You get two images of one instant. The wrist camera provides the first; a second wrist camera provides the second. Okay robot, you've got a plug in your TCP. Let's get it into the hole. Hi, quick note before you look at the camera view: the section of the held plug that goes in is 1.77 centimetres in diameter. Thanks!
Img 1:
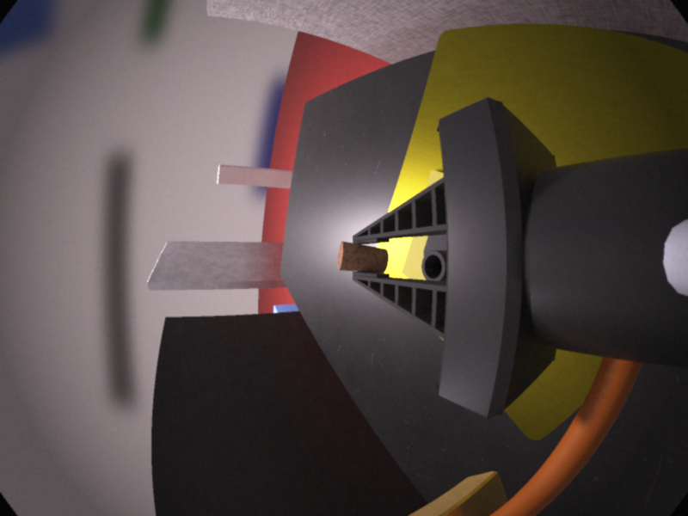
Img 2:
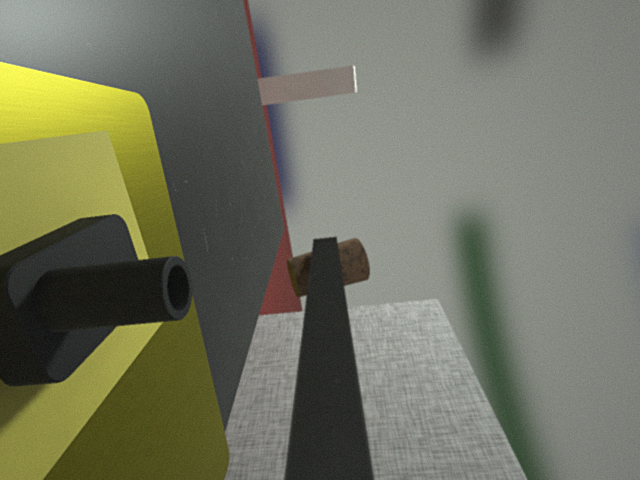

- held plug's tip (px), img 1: (384, 260)
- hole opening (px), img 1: (432, 266)
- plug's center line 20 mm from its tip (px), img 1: (355, 257)
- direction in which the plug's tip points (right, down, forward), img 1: [0.98, 0.11, 0.17]
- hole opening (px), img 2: (178, 287)
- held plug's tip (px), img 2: (292, 278)
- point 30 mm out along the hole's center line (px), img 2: (252, 280)
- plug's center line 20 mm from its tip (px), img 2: (338, 265)
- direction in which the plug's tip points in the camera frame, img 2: [-0.94, 0.25, -0.23]
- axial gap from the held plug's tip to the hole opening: 45.1 mm
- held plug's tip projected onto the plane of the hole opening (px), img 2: (185, 289)
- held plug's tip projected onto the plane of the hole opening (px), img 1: (430, 260)

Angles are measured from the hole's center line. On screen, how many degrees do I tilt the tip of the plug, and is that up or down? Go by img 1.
7°, up

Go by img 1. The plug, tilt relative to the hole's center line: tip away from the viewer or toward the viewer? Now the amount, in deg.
18° toward

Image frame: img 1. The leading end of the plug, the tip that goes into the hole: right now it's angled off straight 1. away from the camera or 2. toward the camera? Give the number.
2

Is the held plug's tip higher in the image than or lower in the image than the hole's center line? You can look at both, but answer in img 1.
higher

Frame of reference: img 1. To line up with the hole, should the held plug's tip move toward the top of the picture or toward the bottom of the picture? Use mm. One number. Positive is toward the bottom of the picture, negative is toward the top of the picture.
4.8

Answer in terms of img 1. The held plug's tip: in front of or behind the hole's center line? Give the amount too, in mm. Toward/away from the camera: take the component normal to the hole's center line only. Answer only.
2.6 mm behind

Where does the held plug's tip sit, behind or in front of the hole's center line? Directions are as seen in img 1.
behind
